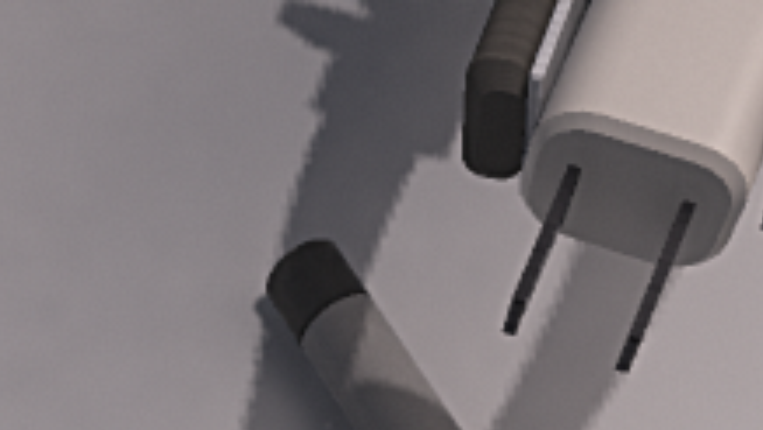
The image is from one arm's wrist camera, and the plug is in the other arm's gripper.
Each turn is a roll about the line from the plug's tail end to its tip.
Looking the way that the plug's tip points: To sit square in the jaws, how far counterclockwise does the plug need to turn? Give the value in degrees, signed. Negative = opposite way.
-8

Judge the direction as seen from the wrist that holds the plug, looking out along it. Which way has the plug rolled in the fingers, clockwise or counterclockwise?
Counterclockwise
